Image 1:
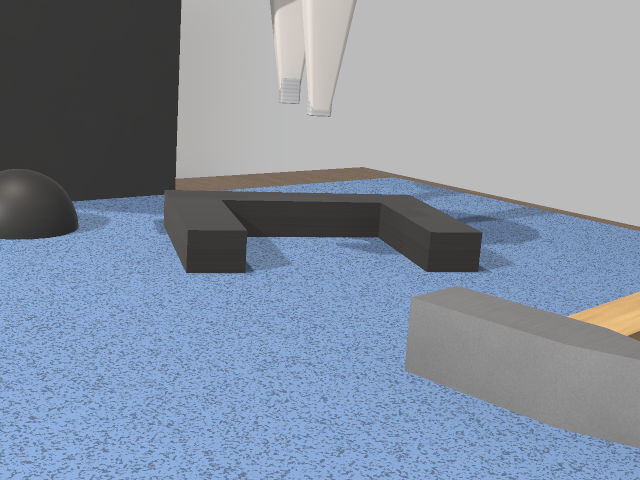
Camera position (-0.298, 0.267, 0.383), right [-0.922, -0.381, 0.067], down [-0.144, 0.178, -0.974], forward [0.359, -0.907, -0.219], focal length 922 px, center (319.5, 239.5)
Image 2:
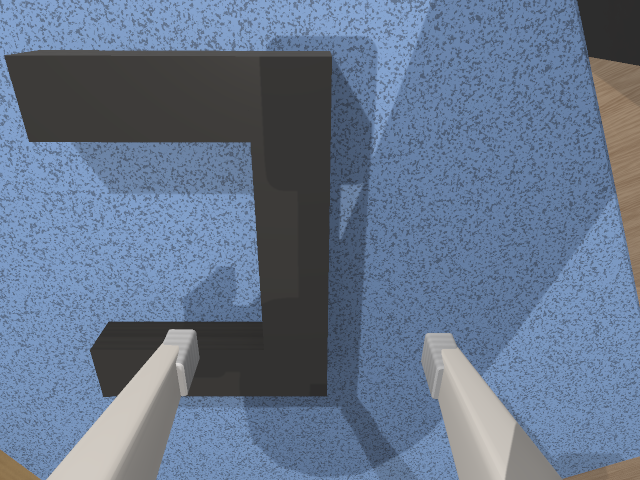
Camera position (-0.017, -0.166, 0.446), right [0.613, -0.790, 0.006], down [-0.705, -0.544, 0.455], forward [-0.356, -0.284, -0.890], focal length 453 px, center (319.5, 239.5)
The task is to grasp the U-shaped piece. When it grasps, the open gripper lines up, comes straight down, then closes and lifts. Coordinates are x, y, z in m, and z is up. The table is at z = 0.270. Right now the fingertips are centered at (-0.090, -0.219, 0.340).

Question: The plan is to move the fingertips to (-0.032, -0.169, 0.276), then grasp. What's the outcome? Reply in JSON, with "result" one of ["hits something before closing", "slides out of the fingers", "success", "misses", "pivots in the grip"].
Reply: {"result": "hits something before closing"}
